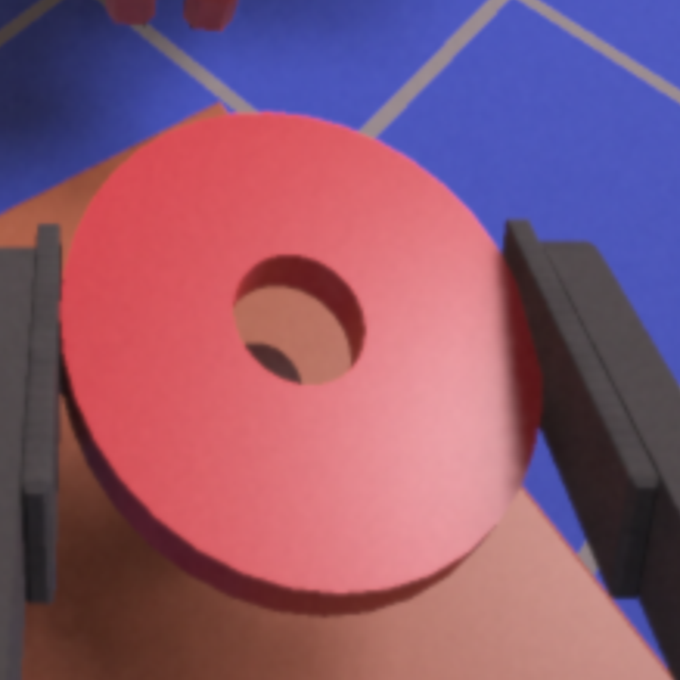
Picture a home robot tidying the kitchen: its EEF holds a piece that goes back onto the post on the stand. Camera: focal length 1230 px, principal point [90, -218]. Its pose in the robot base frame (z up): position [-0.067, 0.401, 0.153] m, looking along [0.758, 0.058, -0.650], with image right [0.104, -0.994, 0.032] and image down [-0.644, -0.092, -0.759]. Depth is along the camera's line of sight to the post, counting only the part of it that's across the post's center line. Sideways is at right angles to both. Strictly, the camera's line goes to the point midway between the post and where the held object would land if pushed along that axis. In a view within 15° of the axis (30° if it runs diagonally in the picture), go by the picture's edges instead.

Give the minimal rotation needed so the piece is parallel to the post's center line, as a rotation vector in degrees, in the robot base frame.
[-3, 0, 0]
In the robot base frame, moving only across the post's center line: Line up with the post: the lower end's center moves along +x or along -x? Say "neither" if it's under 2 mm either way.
neither
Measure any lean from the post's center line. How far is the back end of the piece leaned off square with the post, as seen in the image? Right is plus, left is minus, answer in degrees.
3°
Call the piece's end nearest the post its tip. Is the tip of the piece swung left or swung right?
It's swung left.
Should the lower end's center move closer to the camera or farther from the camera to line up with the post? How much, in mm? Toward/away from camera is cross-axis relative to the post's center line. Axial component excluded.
Closer, 0.6 mm
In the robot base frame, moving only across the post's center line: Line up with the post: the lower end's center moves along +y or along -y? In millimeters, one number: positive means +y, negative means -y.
1.5
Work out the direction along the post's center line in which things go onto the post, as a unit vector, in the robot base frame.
[0.00, 0.00, -1.00]
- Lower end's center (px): [286, 348]
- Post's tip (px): [260, 384]
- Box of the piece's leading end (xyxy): [58, 147, 518, 615]
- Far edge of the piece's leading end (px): [338, 163]
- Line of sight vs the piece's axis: 28°
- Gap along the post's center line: 7.3 mm
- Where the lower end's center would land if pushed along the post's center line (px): [275, 384]
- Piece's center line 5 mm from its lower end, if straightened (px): [294, 322]
